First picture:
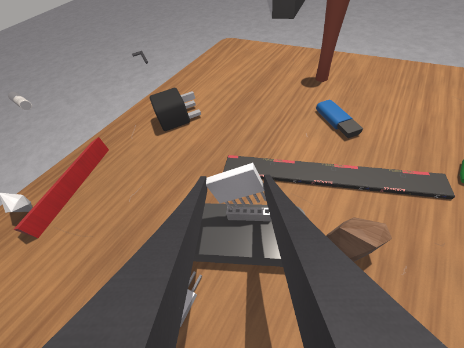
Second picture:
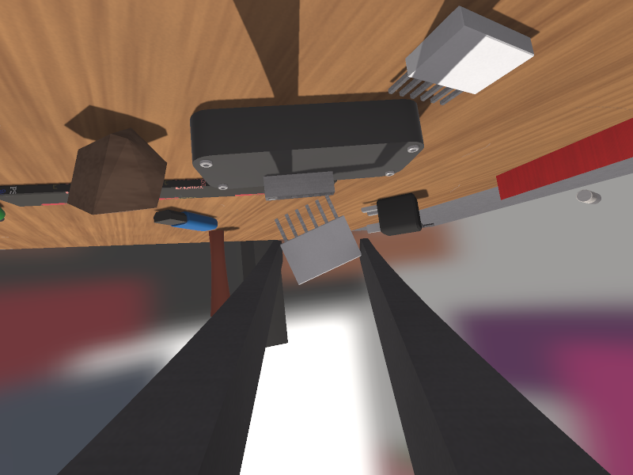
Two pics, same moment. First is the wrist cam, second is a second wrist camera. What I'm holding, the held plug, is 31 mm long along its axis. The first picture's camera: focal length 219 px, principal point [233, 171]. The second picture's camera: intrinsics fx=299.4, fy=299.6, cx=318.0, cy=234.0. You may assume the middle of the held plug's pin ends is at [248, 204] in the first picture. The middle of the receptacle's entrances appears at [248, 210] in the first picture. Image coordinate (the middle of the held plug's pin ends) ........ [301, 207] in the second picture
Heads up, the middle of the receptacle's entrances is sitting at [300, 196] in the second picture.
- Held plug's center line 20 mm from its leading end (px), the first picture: [236, 185]
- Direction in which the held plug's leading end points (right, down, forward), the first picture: [0.42, 0.68, 0.60]
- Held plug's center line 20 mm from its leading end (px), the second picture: [319, 246]
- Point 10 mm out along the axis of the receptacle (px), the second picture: [302, 217]
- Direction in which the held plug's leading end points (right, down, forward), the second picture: [-0.42, -0.91, -0.04]
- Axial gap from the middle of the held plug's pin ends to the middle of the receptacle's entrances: 4.5 mm
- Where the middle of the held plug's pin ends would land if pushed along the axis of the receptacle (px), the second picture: [300, 197]
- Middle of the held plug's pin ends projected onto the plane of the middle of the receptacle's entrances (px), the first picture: [248, 207]

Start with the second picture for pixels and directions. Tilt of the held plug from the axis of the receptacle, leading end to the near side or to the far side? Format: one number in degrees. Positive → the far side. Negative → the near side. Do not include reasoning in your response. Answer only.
-9.5

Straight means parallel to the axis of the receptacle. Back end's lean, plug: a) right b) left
a

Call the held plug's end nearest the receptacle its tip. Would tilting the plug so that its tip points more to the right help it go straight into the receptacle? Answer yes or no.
yes

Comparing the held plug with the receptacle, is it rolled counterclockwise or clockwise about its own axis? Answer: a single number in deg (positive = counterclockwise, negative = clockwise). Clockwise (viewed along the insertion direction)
5.9

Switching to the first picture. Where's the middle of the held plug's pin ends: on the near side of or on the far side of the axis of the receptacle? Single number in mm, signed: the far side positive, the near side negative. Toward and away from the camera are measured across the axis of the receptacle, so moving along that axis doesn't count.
2.3

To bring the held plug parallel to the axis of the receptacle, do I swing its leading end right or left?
Left

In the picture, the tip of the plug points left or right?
right
